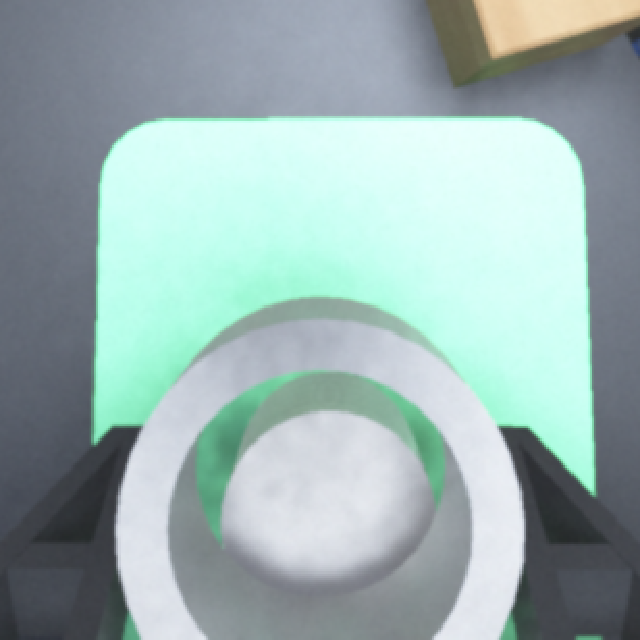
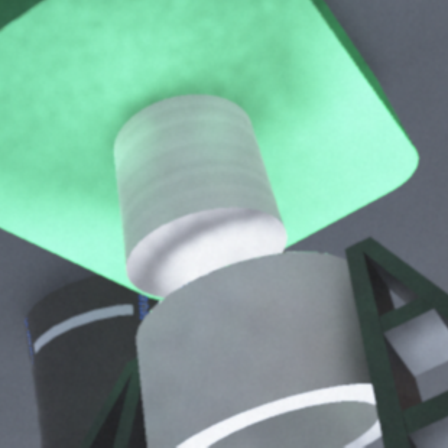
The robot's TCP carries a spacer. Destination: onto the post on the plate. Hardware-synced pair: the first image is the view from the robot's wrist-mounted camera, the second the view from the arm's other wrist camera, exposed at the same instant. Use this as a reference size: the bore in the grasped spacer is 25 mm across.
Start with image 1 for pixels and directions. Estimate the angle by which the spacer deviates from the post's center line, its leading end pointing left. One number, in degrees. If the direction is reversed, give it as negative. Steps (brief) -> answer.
Leading end at [320, 464]
10 mm back along its center line: [320, 499]
If it were straight, that would be at [320, 499]
The difference has a component of 0.0 px left
At about 11.21 px/mm, that's 0.0 / 11.21 = 0.0 mm
Its back end leans asin(0.0 / 10) = 0° that way
Answer: 0
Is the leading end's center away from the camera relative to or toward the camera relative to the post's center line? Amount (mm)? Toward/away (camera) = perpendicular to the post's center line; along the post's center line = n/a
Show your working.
Image 1: leading end at [320, 464], post at [329, 523]
Image 2: leading end at [253, 315], post at [208, 256]
Let g be the gap along the axis, d the offset away from image 1's camera, and s the offset to the right in image 1
s ≈ -0.9 mm
In image 1 it looks -5.3 mm out along the axis: 0.33 g + 0.94 d + 0.01 s = -5.3
In image 2 it looks 9.4 mm out along the axis: 0.87 g - 0.43 d + 0.23 s = 9.4
Solving: g = 7.0 mm, d = -8.1 mm
Answer: toward, 8.1 mm
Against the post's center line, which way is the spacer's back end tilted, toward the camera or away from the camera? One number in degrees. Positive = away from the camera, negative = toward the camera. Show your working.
Leading end at [320, 464]
10 mm back along its center line: [320, 499]
If it were straight, that would be at [320, 499]
The difference has a component of 0.0 px away from the camera
At about 11.79 px/mm, that's 0.0 / 11.79 = 0.0 mm
Its back end leans asin(0.0 / 10) = 0° that way
Answer: 0
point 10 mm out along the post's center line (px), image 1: [330, 562]
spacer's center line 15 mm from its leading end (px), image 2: [282, 429]
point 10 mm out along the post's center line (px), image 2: [222, 324]
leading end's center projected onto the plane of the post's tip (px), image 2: [242, 271]
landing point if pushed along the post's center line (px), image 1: [320, 444]
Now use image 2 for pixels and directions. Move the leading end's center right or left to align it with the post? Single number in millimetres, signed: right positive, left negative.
-4.3
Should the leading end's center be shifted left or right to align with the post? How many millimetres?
left, 4.3 mm
